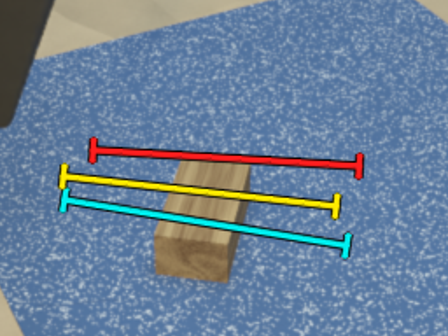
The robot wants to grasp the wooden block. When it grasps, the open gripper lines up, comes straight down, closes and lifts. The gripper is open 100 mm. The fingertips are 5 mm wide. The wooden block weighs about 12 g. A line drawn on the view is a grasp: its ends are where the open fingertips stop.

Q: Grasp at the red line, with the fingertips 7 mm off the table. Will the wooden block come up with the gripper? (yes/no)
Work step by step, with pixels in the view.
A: Open fingertips: (93, 150) and (359, 166)
Way in: clear.
Between the pads: nothing. They close 9 mm to the side of it.
Answer: no
